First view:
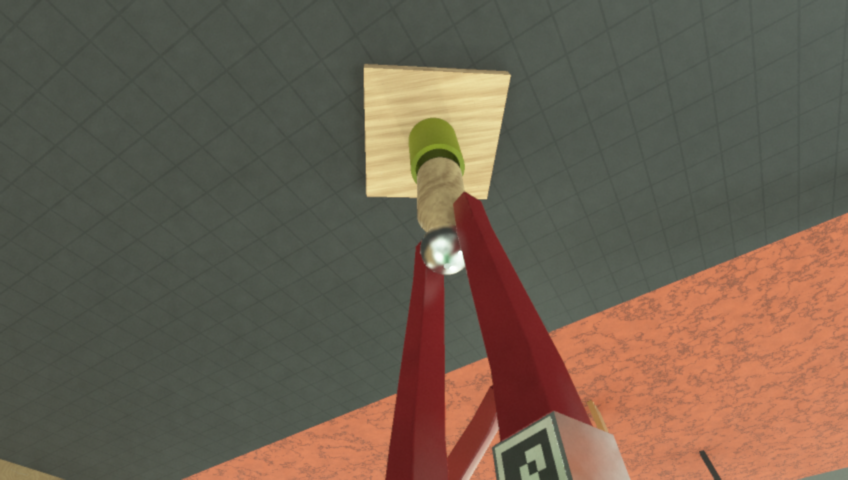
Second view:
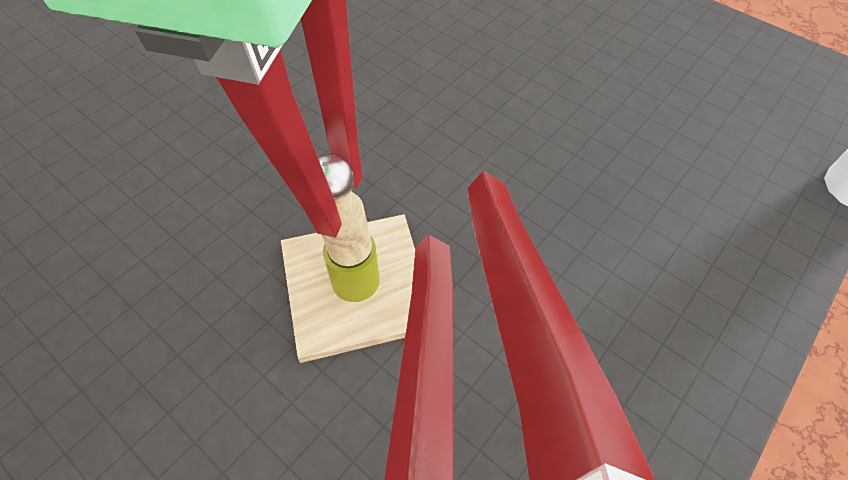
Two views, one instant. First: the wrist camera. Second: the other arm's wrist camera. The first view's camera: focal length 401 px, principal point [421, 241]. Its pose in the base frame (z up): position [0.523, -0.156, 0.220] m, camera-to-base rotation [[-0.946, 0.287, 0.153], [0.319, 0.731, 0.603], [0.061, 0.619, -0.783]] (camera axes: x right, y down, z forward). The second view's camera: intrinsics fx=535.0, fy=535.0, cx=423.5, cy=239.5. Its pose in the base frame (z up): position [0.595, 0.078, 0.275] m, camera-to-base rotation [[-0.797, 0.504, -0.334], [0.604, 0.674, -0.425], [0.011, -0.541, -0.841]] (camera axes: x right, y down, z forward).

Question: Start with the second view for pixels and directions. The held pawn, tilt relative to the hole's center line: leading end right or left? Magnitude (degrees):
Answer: Right, 3°

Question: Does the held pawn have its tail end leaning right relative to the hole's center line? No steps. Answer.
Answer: No

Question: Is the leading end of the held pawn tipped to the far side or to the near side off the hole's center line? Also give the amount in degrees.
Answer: Far side, 1°

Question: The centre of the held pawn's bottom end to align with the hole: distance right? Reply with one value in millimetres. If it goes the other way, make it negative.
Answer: -1

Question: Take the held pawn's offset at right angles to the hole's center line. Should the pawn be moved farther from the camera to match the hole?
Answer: Yes

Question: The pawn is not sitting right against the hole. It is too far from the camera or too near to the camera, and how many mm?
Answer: Too near to the camera, by 2 mm.
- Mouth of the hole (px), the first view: [437, 169]
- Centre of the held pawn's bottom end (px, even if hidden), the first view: [439, 177]
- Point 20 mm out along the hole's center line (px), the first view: [441, 189]
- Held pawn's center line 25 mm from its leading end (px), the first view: [442, 205]
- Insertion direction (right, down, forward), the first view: [-0.06, -0.62, 0.78]
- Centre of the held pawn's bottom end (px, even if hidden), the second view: [349, 247]
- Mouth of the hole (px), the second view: [349, 249]
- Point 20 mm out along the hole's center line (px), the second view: [344, 227]
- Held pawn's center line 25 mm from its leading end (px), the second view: [341, 219]
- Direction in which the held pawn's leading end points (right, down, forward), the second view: [0.04, 0.52, 0.85]
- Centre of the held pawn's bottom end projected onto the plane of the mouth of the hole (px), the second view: [351, 252]
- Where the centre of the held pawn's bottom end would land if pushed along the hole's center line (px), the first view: [438, 172]
